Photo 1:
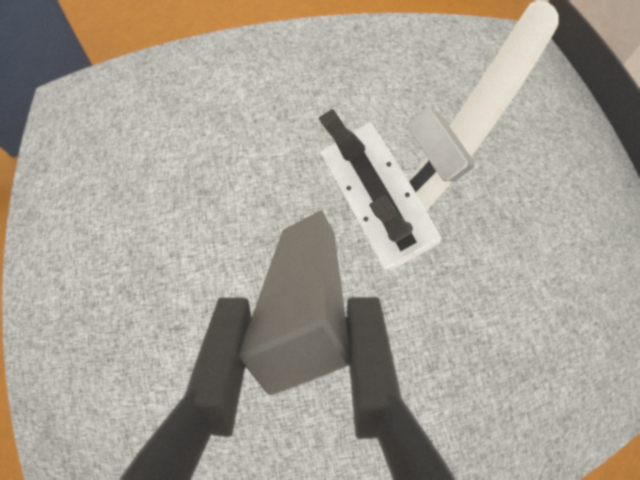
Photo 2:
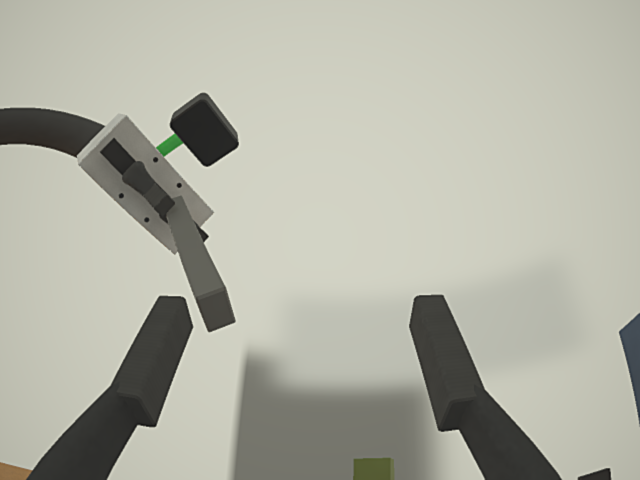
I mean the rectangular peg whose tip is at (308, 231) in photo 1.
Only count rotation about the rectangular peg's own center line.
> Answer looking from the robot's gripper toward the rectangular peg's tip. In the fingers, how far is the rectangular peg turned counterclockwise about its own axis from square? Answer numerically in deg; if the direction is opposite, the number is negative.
+27
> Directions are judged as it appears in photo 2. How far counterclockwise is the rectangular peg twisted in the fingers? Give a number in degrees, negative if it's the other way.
-27
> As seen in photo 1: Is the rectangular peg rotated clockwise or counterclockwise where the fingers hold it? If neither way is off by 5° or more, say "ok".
Counterclockwise
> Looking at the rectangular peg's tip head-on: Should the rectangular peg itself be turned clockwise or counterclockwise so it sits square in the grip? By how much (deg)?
Counterclockwise, 27°
